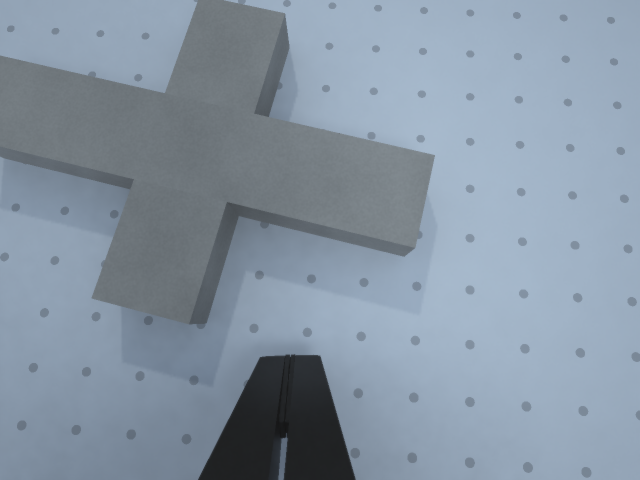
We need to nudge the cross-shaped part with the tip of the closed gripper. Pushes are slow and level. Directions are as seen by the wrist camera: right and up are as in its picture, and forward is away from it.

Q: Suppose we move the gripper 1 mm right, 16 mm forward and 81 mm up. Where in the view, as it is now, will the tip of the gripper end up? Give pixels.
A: (298, 92)

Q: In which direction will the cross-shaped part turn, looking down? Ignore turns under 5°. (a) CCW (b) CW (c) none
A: a

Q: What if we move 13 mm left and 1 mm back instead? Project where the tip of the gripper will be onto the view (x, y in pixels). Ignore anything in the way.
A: (243, 362)

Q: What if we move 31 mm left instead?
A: (178, 361)

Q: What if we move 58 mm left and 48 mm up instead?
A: (82, 190)
